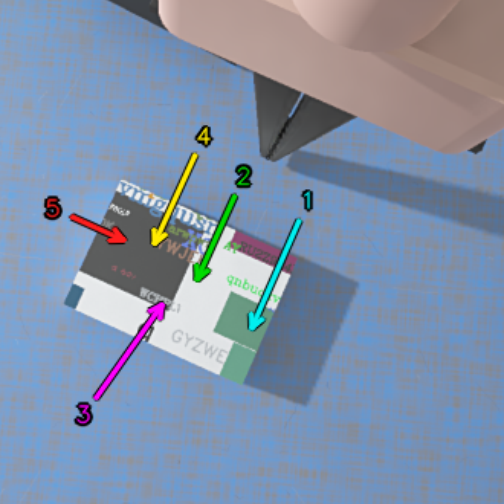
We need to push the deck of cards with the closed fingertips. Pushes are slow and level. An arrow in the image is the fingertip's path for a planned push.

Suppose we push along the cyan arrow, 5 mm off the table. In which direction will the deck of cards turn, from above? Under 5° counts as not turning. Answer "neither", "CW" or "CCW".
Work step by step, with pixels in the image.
The push goes from [298, 221] to [251, 327].
In the image, it goes mostly down.
The center of mass is at [180, 282].
The push's line passes right of the center of mass.
Pushing down, right of the center of mass, turns it clockwise.
Answer: CW
